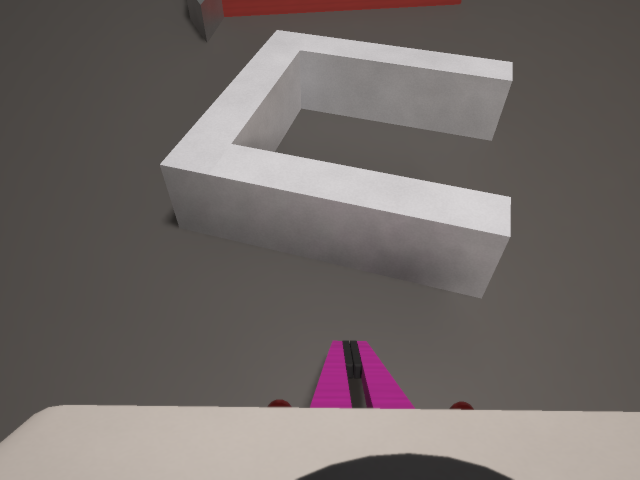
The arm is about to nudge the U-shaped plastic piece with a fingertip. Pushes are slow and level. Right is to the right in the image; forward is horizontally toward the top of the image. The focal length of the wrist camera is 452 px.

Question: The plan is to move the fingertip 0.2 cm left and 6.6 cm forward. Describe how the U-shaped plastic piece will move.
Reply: It slides along with almost no turn.

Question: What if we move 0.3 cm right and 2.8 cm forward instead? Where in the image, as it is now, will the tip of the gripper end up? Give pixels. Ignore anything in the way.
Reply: [354, 276]

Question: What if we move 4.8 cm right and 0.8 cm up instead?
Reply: [508, 334]
